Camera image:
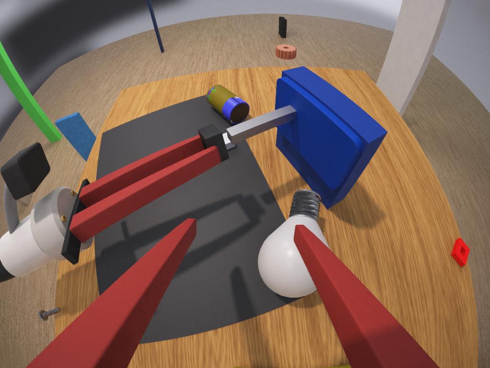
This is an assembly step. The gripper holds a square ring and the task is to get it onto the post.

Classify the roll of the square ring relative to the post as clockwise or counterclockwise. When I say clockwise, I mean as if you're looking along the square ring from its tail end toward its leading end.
Counterclockwise

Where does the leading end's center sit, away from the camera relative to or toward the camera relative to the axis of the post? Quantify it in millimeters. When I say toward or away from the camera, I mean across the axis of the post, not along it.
Can't tell exactly from this view: somewhere between 11 mm toward and 3 mm away. I'd look again from closer, or from another side.

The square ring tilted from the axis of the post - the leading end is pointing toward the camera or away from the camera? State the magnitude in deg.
0°

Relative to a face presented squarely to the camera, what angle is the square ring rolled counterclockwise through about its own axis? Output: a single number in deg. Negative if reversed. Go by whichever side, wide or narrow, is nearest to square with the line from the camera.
-26

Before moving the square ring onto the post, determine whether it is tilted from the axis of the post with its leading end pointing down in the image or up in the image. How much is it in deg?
Down, 1°

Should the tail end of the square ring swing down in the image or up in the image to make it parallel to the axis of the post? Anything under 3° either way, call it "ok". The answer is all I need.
ok

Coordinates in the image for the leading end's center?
x=220, y=140

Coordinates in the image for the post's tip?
x=229, y=136

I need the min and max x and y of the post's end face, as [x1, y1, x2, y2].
[226, 128, 232, 144]

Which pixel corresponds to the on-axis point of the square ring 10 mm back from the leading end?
x=208, y=145

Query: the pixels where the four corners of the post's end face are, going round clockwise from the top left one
x=226, y=128, x=231, y=136, x=232, y=144, x=227, y=137

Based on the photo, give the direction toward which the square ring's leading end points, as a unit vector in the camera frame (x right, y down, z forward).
[0.88, -0.42, 0.22]

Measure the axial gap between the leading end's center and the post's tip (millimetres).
8 mm

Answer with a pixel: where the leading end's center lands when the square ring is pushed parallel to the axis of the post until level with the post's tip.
x=229, y=136

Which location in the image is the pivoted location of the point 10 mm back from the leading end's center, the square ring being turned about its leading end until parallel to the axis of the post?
x=208, y=145
